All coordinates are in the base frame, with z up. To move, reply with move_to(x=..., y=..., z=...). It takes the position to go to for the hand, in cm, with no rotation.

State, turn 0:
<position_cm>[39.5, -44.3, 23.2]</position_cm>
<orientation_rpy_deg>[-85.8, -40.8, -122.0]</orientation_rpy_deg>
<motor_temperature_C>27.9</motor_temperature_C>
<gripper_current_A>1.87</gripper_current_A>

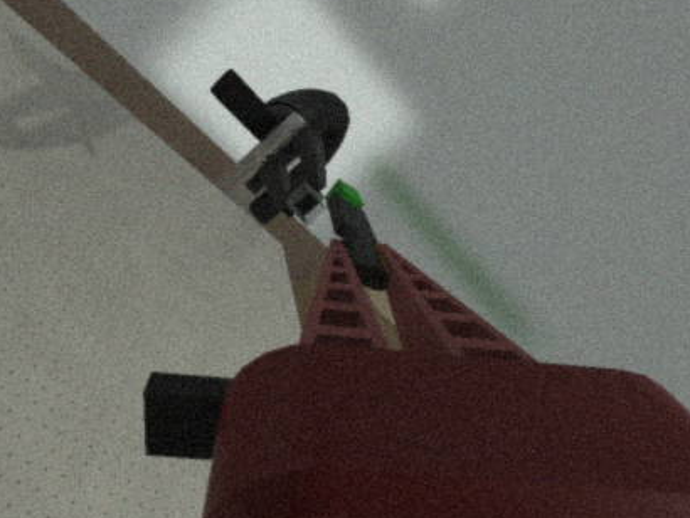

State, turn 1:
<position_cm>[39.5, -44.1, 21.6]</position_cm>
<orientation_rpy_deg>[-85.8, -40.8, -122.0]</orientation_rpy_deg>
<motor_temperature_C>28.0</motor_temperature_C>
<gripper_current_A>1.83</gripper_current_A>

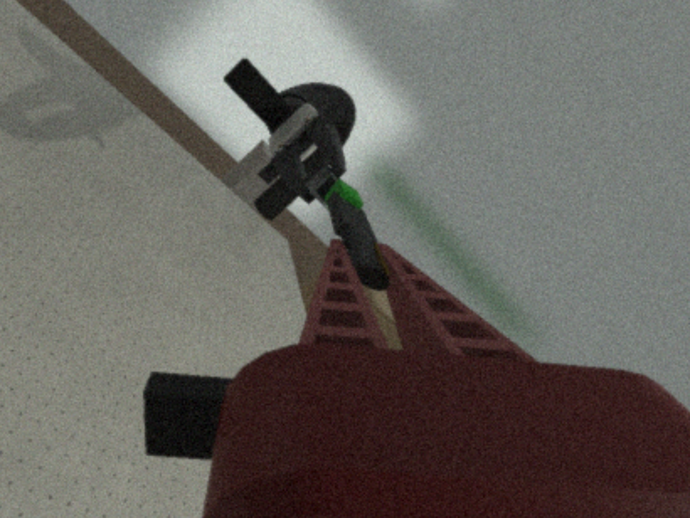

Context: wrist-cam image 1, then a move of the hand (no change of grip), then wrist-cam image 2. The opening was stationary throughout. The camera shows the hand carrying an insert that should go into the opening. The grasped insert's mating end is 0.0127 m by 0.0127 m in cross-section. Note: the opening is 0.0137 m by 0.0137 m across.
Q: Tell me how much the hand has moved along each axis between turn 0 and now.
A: [0.0, 0.2, -1.6]

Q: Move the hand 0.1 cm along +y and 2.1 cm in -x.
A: move_to(x=37.4, y=-44.0, z=21.6)
